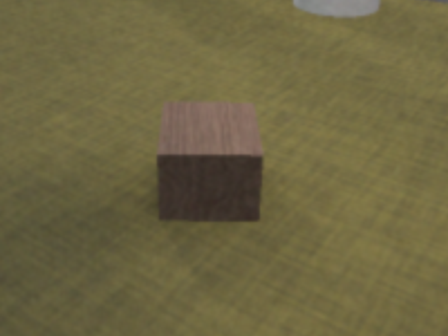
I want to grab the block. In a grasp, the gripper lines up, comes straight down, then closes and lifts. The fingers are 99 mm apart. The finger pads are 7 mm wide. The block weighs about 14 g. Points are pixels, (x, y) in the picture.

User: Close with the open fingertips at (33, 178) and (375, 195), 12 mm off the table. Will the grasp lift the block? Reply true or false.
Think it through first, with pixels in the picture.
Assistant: Way in: clear.
The fingers overlap it by 11 mm from their tips.
Width at the pads: 29 mm
Once gripped, the pads press on it head-on.
Weight: about 14 g
Center of mass: (208, 158), 16 mm horizontally from the middle of where it's gripped
The pads can hold that.
Answer: true
